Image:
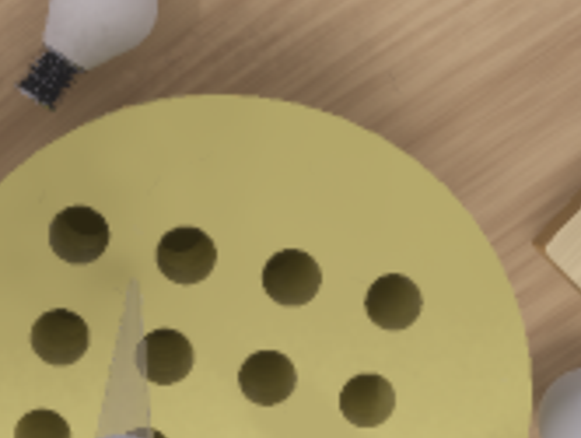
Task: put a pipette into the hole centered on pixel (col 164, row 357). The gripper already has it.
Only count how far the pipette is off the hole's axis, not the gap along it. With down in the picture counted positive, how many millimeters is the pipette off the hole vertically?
-15.2 mm
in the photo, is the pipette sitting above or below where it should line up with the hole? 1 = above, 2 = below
1
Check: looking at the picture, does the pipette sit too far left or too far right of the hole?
Too far left
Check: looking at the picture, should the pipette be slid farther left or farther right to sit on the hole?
Farther right
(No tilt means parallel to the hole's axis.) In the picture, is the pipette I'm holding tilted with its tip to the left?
No
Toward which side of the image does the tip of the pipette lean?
Right
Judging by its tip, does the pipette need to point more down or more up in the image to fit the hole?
down
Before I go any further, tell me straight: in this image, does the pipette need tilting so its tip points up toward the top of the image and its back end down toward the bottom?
No
